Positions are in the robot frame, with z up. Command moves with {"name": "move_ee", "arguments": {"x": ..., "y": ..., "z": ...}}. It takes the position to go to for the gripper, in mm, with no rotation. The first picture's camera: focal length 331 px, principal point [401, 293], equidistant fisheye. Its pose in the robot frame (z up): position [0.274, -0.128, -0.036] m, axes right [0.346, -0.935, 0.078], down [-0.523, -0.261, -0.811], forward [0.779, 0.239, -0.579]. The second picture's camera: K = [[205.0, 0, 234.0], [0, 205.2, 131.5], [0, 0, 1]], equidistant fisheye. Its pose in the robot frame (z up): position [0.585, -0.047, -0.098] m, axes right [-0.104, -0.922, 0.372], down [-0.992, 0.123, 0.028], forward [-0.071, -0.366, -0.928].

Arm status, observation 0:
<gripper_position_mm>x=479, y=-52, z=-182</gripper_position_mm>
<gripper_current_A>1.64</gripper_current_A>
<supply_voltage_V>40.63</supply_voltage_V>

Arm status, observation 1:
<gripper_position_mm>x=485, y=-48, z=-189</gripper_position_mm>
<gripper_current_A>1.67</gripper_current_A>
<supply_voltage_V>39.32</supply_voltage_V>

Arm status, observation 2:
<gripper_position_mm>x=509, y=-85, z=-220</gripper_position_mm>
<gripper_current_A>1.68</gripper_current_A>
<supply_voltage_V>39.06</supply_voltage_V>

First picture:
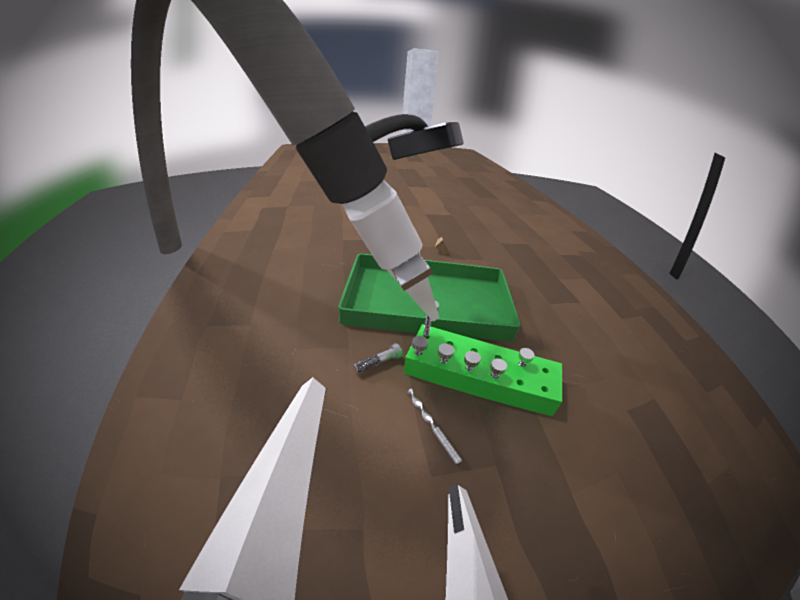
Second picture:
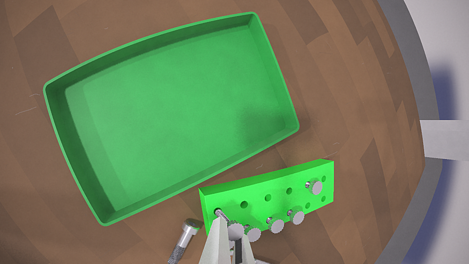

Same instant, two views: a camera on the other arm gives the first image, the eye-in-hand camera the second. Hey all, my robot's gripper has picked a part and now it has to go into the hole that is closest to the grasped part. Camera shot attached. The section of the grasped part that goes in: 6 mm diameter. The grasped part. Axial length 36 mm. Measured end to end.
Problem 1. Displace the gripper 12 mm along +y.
{"name": "move_ee", "arguments": {"x": 509, "y": -73, "z": -220}}
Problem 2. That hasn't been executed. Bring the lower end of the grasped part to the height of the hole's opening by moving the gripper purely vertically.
{"name": "move_ee", "arguments": {"x": 509, "y": -85, "z": -223}}
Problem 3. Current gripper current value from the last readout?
1.68 A
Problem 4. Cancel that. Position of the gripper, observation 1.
x=485, y=-48, z=-189
